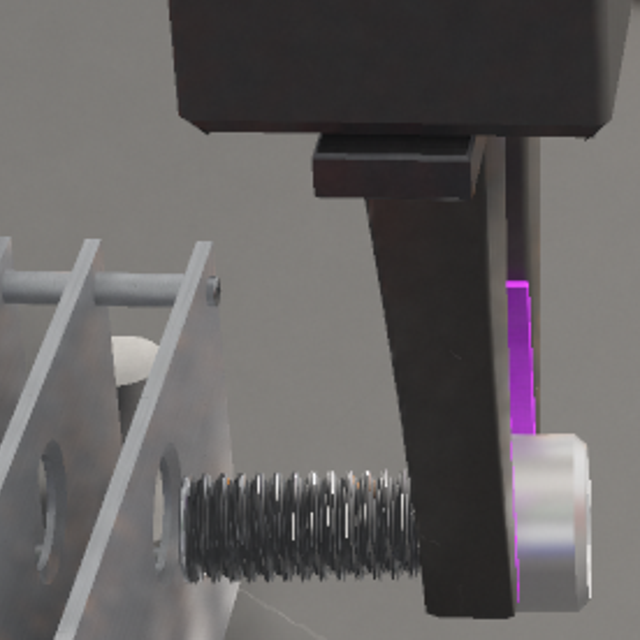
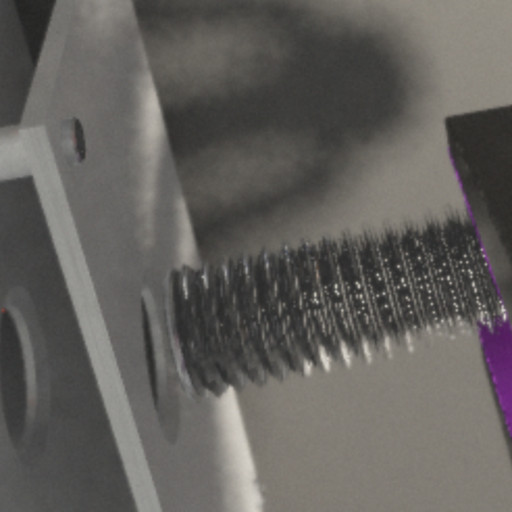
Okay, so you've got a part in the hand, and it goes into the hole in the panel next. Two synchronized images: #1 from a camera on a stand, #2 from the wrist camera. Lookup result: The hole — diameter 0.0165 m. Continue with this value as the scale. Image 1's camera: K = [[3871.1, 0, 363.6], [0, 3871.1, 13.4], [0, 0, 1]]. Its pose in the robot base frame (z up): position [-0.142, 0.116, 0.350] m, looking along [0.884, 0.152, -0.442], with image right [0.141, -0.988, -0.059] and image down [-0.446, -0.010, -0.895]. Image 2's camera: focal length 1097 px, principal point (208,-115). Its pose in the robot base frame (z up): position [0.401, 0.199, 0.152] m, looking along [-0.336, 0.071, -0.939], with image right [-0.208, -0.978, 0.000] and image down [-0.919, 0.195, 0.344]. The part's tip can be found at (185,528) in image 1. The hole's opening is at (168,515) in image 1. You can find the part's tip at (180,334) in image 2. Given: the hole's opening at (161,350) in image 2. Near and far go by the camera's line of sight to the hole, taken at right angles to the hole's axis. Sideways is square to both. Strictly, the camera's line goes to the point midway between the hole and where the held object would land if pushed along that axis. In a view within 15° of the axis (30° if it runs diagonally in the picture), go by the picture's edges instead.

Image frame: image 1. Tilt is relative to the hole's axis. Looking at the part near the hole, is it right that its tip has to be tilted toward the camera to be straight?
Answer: No
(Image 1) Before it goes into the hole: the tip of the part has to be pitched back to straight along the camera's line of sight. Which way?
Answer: Away from the lens
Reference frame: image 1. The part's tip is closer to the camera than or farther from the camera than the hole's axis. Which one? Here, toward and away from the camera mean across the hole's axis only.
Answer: Farther
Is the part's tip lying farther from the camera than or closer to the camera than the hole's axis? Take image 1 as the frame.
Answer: Farther
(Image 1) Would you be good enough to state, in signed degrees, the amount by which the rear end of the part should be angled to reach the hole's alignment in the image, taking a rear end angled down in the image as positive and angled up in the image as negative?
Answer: +2.6°
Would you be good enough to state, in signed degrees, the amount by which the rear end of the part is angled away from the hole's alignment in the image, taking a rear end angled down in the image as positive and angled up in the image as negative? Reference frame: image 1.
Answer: -2.6°
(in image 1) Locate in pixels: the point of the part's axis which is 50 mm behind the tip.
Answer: (538,523)
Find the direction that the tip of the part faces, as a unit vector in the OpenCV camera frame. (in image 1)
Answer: [-1.00, 0.03, 0.09]
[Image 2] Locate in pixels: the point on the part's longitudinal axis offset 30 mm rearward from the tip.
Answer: (419,278)
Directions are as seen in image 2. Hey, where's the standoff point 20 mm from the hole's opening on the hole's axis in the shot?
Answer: (324,323)
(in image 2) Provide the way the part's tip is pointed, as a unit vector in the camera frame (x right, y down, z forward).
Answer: [-0.96, 0.26, 0.10]
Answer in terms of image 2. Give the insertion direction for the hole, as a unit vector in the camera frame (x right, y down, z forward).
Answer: [-0.98, 0.20, 0.07]
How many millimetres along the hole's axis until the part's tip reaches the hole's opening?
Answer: 2.2 mm
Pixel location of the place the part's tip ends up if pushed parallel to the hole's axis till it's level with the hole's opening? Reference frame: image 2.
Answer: (162,337)
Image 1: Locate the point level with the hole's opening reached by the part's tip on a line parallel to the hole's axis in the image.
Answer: (169,528)
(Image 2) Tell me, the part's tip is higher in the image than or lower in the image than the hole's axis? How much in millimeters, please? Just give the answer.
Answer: Higher, 1.5 mm
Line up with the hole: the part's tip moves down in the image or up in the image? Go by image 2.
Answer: Down
